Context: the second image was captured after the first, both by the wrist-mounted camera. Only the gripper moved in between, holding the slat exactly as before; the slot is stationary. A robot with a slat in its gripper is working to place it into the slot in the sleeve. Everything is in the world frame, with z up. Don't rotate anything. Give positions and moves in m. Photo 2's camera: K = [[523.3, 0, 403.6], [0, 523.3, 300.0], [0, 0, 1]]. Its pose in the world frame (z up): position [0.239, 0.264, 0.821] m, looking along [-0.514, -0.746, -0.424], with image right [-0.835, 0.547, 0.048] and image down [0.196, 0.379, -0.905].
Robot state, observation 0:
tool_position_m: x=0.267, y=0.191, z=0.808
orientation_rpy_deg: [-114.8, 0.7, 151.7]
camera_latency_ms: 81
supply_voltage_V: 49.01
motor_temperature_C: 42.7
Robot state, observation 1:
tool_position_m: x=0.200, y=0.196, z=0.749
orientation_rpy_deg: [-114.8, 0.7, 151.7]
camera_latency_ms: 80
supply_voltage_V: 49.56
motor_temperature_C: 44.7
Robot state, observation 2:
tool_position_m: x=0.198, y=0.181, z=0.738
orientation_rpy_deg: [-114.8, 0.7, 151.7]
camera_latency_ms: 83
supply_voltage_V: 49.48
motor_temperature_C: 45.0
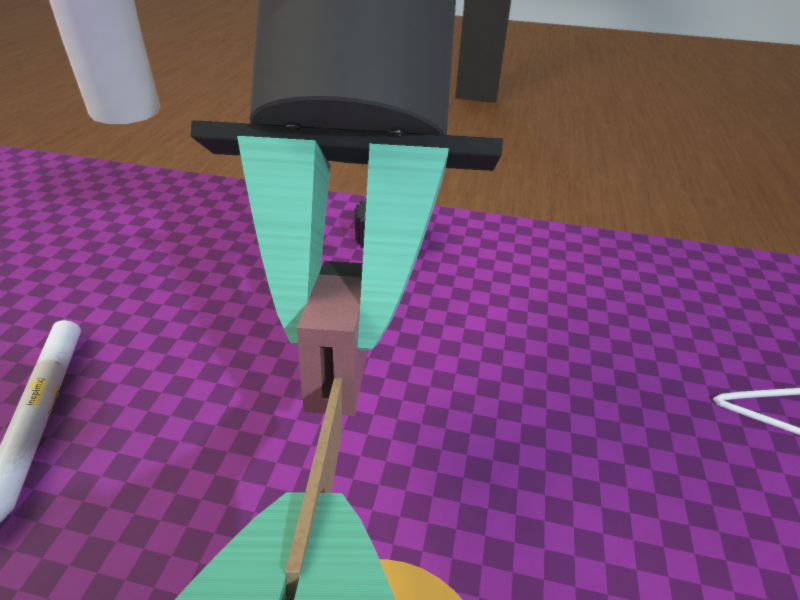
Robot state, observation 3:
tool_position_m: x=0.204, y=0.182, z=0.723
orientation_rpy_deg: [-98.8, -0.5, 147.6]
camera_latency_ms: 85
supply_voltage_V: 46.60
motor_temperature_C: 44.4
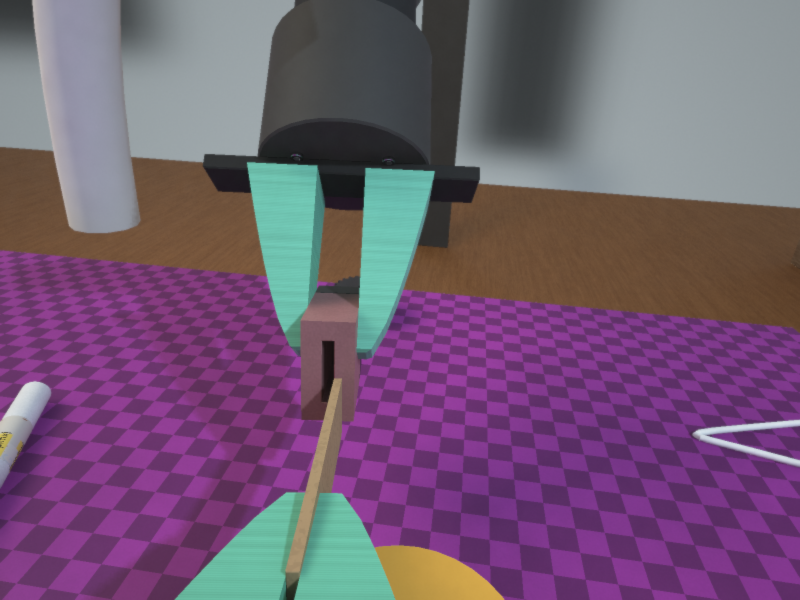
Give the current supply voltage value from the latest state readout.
46.60 V
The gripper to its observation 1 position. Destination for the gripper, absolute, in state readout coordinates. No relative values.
x=0.200, y=0.196, z=0.749
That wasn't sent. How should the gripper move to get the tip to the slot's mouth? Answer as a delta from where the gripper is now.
x=0.001, y=-0.005, z=0.010
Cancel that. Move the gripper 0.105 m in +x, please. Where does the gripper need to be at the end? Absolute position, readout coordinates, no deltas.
x=0.309, y=0.182, z=0.723
